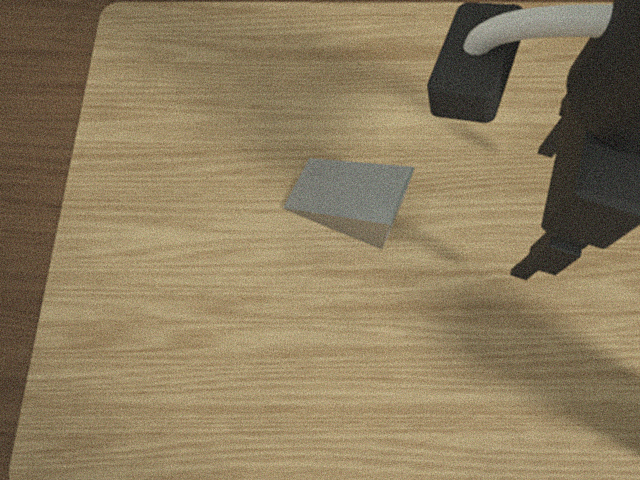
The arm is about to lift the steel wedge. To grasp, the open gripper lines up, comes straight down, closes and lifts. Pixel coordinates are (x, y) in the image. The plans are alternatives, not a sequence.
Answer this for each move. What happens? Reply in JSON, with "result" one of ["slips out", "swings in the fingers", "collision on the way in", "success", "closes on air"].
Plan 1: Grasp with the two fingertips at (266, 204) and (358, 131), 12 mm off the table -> {"result": "slips out"}
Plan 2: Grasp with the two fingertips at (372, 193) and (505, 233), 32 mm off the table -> {"result": "collision on the way in"}
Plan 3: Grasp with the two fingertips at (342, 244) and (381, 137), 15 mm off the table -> {"result": "success"}
